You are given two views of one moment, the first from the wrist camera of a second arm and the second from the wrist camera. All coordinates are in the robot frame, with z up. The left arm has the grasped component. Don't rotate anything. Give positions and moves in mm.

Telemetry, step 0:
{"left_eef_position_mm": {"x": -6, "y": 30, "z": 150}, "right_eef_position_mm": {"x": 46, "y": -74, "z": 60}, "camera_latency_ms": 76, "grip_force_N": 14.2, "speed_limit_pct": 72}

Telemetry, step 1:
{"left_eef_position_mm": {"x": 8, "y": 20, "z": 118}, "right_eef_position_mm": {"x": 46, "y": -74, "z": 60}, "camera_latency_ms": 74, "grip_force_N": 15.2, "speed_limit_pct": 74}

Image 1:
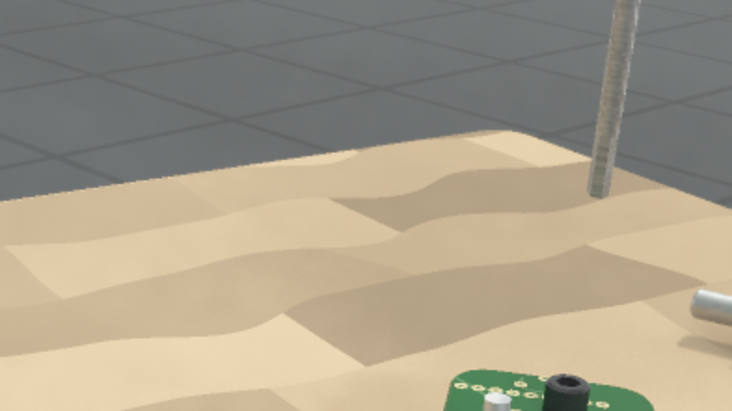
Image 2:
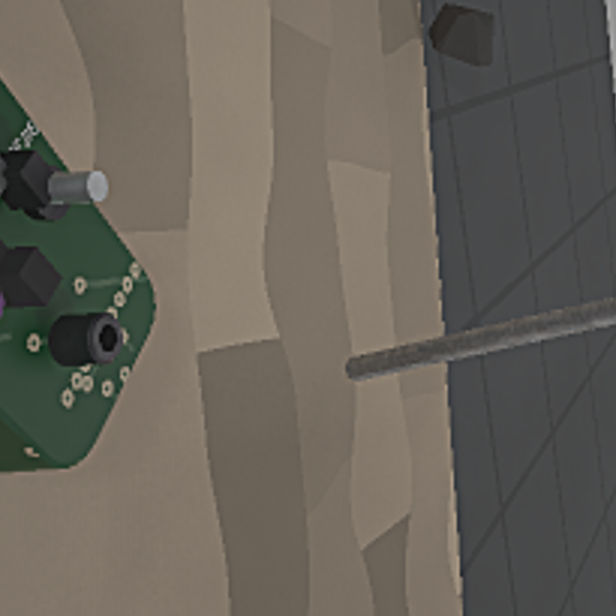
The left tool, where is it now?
{"x": 8, "y": 20, "z": 118}
